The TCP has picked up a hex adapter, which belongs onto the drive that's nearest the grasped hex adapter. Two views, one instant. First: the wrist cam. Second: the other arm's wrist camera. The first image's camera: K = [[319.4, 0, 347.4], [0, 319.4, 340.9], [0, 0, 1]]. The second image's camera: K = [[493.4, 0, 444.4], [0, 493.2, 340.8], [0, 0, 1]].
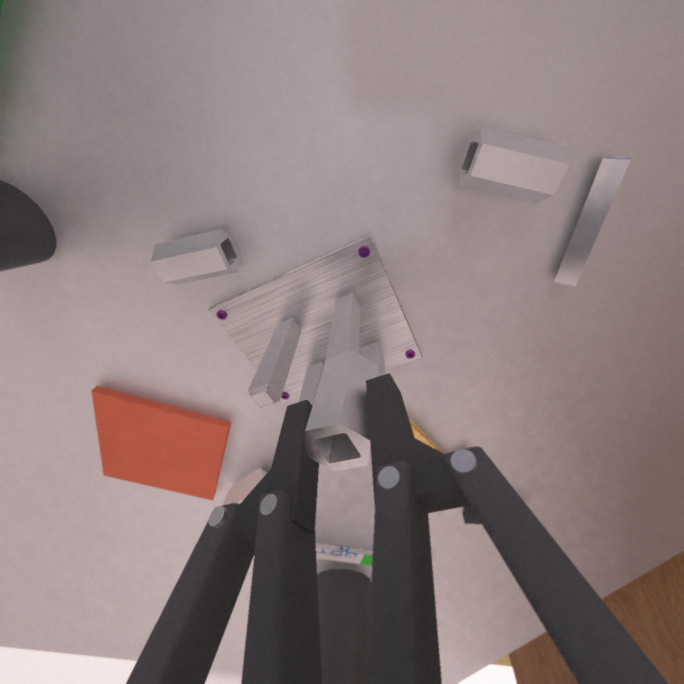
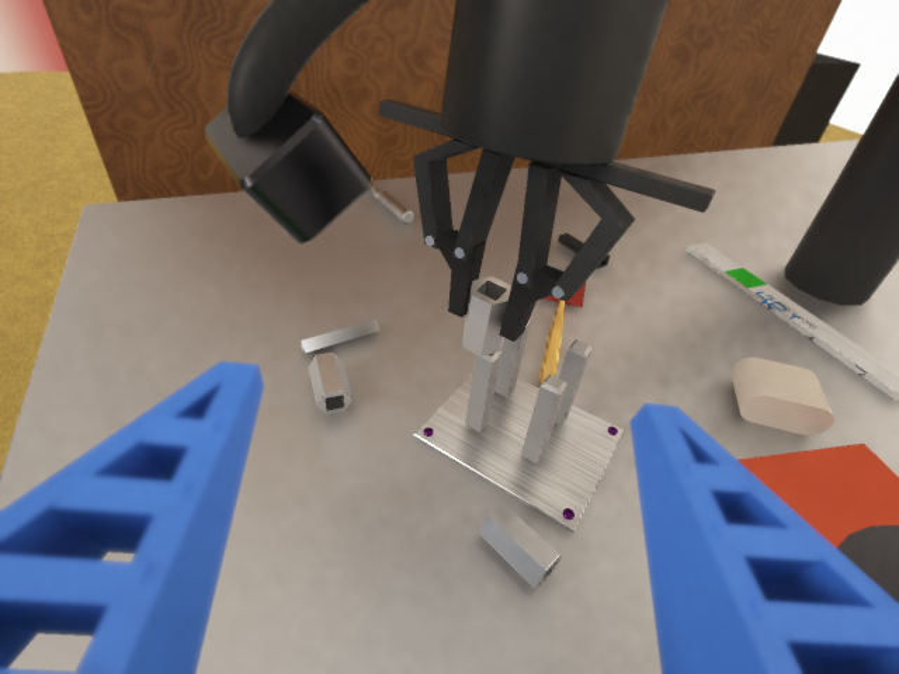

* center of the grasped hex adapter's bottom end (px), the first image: (350, 372)
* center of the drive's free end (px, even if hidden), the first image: (341, 372)
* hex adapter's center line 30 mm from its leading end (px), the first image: (337, 444)
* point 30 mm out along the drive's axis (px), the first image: (333, 442)
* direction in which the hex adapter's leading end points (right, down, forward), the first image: [0.12, -0.55, 0.83]
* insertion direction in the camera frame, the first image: [0.05, -0.56, 0.82]
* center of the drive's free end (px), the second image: (489, 350)
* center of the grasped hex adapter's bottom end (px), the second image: (480, 342)
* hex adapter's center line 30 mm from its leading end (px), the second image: (491, 292)
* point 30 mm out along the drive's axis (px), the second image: (498, 298)
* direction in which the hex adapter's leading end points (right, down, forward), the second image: [-0.10, 0.71, 0.70]
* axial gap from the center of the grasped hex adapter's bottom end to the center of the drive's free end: 4 mm
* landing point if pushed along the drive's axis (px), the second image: (479, 347)
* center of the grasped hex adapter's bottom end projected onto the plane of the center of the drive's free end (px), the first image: (351, 366)
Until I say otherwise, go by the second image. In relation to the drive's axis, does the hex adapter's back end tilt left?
no
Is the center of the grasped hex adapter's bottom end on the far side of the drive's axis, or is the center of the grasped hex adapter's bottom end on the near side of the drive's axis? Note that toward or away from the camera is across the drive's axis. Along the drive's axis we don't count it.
far side
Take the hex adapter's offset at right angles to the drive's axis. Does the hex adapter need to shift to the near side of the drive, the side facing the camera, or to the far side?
near
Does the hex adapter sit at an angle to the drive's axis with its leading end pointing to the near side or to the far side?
far side
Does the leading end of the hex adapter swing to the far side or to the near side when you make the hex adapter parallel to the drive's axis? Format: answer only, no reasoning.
near side
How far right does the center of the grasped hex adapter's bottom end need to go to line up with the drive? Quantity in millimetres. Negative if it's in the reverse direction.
5
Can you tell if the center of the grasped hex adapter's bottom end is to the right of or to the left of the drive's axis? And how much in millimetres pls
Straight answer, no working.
left, 5 mm
